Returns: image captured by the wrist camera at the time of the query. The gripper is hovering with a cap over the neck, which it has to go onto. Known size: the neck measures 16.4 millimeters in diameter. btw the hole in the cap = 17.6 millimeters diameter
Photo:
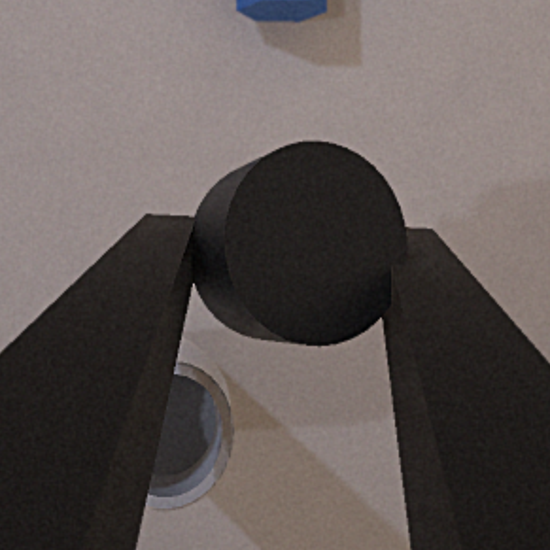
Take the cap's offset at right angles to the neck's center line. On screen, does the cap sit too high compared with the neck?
Yes
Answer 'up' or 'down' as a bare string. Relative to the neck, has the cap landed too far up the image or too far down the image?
up
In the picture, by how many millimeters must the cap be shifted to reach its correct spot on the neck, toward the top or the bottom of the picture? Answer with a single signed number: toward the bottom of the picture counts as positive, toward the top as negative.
+22 mm
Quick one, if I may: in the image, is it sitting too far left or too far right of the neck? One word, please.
right
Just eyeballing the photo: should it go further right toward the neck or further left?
It should go further left.
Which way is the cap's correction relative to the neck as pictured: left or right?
Left
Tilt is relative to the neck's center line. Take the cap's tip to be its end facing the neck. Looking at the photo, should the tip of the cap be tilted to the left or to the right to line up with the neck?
To the right.
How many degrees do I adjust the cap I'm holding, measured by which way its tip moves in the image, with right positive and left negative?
10°
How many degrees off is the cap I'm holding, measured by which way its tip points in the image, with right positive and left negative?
-10°
